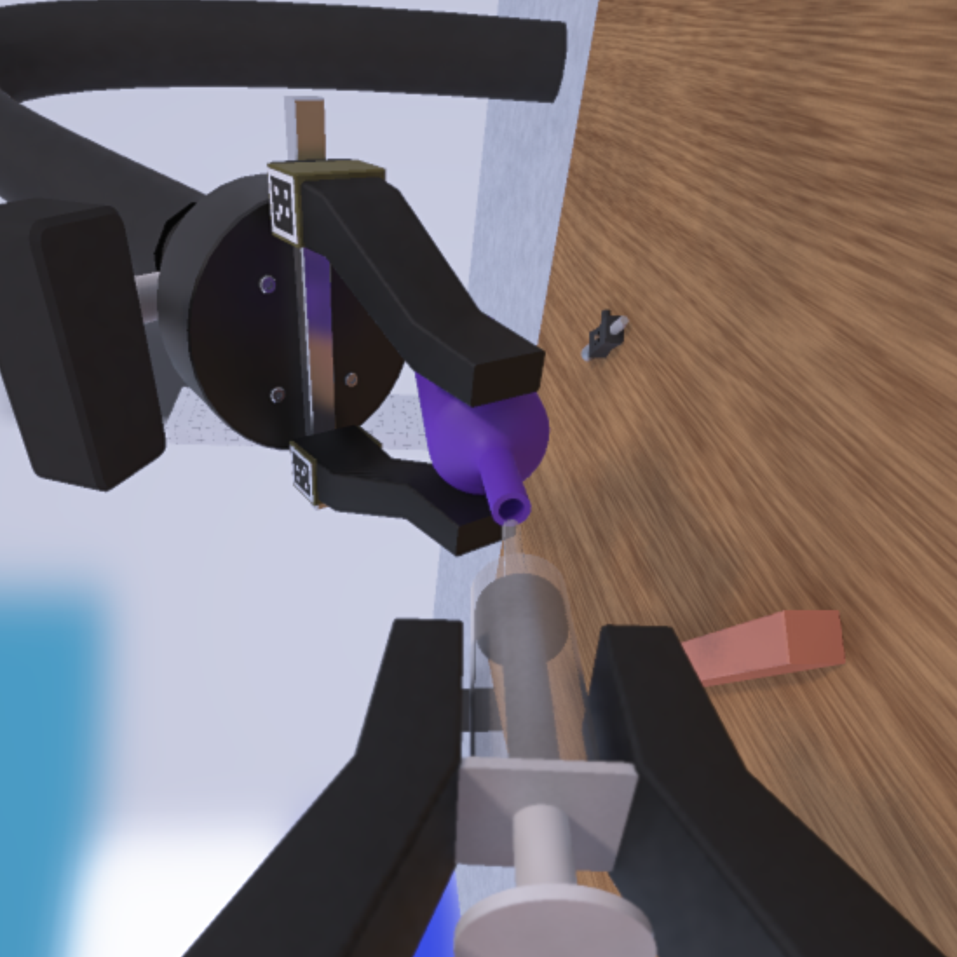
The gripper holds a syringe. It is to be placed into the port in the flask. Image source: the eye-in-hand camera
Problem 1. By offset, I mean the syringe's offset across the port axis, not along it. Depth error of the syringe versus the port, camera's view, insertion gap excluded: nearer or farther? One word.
nearer
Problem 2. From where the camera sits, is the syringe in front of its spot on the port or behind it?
in front
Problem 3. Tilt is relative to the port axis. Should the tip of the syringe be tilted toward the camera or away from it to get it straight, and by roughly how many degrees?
Toward the camera, 7.1°
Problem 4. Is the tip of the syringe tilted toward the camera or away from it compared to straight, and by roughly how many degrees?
Away from the camera, 7.1°
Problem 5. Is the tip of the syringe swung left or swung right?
It's swung right.
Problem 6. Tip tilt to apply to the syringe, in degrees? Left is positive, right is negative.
+5.6°
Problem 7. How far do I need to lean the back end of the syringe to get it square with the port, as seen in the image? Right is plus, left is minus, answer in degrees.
5.6°
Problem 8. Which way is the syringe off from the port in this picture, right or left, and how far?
Left, 1.1 mm
